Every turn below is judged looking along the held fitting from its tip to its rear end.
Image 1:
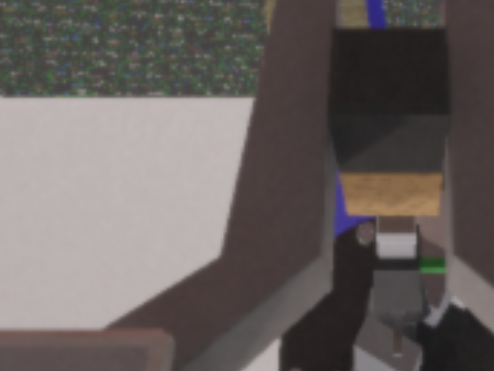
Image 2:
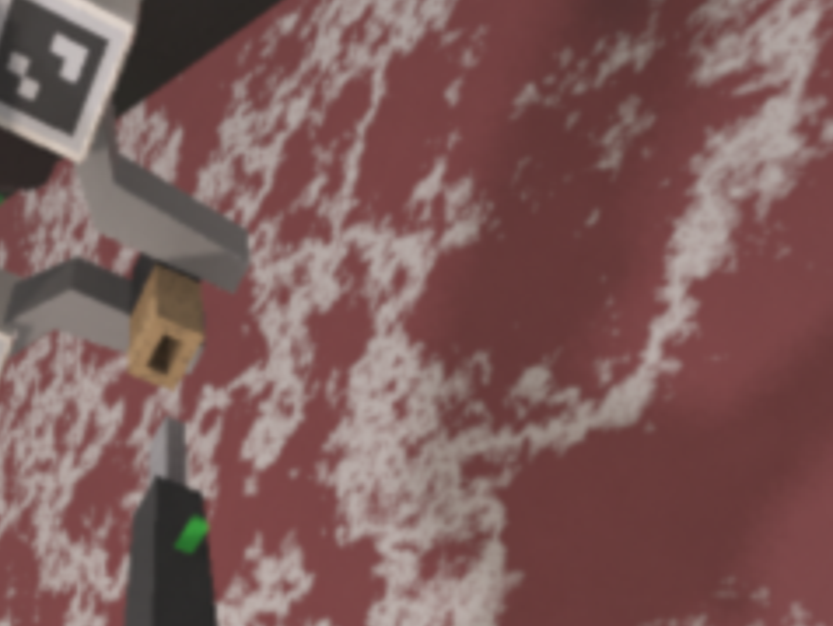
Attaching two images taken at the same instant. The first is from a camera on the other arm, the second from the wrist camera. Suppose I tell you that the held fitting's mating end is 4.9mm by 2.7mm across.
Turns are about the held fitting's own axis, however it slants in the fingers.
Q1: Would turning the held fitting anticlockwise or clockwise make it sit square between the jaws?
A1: Clockwise
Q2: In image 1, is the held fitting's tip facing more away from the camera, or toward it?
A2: Toward
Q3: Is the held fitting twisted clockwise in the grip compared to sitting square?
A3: No
